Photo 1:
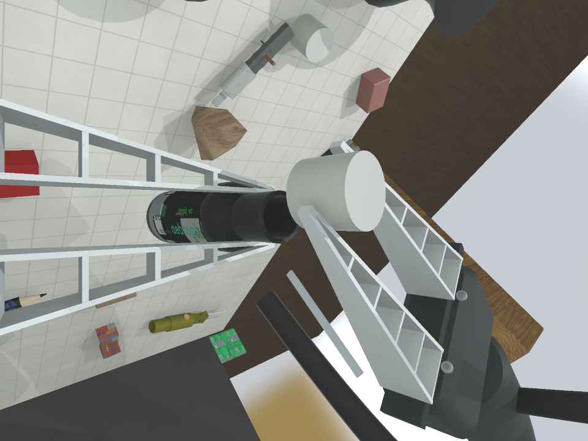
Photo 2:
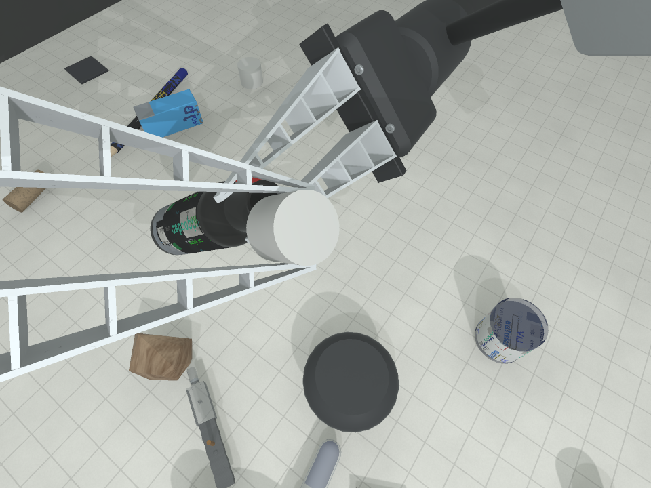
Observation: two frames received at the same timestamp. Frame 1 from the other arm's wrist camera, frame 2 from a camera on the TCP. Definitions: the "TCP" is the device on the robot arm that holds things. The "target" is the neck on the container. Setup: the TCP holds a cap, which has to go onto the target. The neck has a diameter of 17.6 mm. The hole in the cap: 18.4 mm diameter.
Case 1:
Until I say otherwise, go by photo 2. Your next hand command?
Tilt the cap's back end 4 deg up in the image and 8 deg away from the camera, pivoting on its leading end. Shift the cap 9.5 mm up in the image and 2.9 mm away from the camera. Then guide it straight on.

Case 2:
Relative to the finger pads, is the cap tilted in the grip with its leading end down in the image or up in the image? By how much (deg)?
0 deg
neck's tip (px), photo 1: [281, 217]
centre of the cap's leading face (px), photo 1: [309, 194]
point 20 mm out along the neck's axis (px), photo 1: [324, 217]
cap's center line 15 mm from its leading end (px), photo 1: [348, 192]
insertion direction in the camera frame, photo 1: [-0.64, 0.00, 0.77]
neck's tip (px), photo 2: [267, 203]
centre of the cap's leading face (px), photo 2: [277, 228]
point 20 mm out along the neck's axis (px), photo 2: [300, 193]
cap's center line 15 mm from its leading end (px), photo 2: [298, 228]
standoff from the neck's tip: 6.5 mm
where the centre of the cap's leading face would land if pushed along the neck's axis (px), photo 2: [267, 230]
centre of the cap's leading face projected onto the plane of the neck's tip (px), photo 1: [296, 195]
